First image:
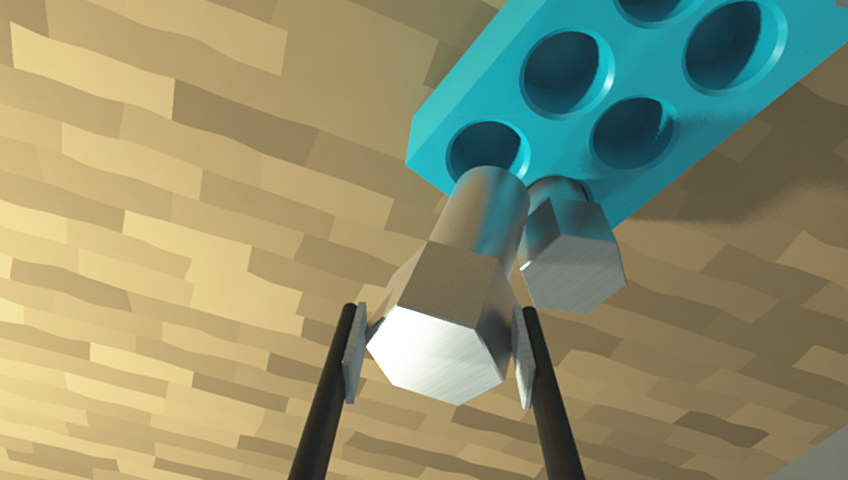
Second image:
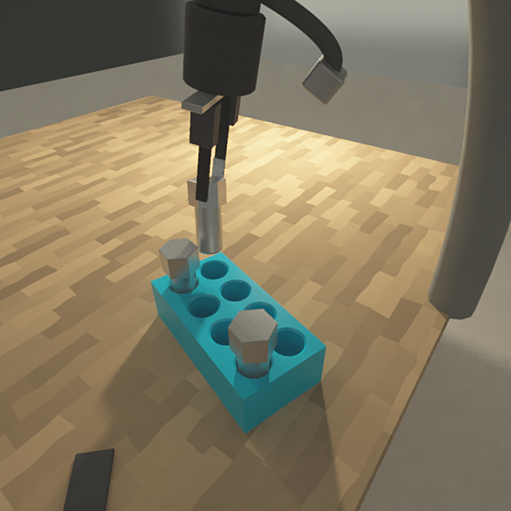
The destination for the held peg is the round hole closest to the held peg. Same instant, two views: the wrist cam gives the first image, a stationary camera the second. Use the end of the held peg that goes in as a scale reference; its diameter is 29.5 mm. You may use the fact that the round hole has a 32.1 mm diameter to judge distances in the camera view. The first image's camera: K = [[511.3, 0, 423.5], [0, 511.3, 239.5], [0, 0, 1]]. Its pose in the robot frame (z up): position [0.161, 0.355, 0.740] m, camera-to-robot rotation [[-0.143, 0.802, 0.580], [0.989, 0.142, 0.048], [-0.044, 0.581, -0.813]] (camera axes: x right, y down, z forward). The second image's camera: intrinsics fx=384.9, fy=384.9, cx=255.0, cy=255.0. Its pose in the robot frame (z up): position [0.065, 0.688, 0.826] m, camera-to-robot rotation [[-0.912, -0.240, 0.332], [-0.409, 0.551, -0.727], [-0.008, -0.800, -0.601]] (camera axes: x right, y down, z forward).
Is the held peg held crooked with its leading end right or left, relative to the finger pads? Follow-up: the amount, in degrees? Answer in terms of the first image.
right, 16°
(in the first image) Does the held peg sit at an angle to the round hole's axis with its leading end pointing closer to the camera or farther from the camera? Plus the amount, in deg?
closer, 1°
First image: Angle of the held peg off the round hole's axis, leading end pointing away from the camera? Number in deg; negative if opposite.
-1
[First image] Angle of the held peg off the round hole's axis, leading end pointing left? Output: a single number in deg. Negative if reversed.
-16
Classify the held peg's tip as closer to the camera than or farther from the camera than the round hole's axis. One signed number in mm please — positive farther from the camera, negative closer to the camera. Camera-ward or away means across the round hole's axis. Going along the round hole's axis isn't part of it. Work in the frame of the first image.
2.4
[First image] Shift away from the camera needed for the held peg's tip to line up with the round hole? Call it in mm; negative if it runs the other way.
-2.4
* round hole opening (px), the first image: [487, 158]
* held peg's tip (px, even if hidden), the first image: [492, 196]
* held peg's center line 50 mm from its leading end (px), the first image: [458, 284]
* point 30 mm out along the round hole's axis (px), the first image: [492, 194]
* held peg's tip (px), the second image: [210, 250]
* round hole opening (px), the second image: [214, 269]
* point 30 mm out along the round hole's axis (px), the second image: [212, 248]
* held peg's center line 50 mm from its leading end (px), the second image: [208, 207]
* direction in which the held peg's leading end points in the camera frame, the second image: [0.01, 0.93, 0.36]
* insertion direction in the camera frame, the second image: [0.01, 0.80, 0.60]
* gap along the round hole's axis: 27.9 mm
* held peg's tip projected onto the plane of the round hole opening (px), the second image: [212, 269]
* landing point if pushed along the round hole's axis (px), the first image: [488, 163]
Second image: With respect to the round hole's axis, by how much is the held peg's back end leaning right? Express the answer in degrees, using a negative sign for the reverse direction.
2
